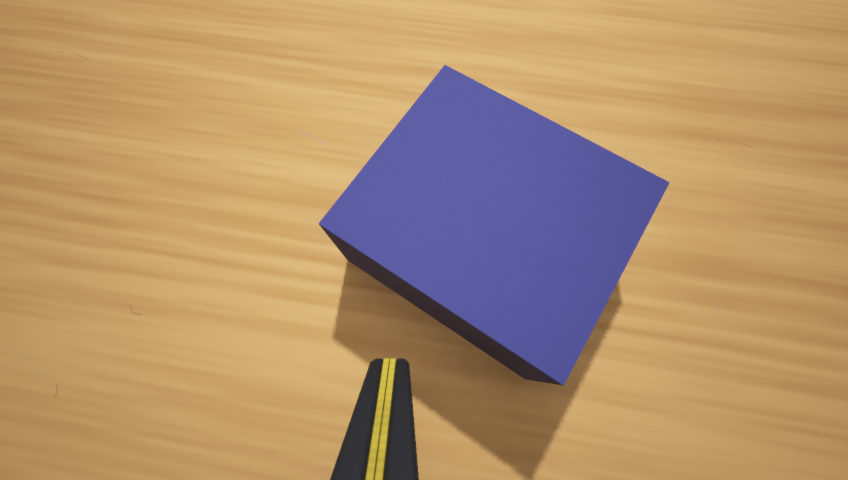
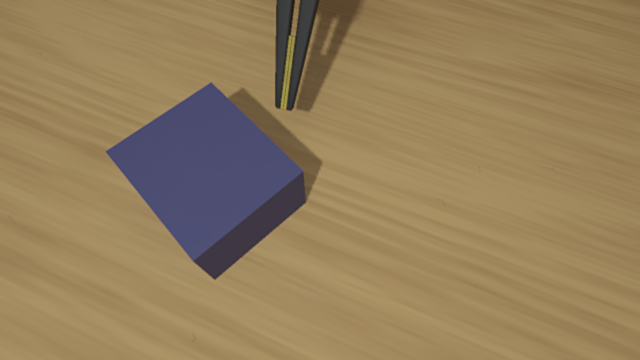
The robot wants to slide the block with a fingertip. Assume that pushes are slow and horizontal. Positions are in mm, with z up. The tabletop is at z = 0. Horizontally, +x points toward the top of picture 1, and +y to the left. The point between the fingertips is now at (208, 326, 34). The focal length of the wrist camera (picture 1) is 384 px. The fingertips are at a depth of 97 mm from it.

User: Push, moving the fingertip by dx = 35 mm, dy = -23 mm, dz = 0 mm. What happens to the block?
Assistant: It slides along with almost no turn.
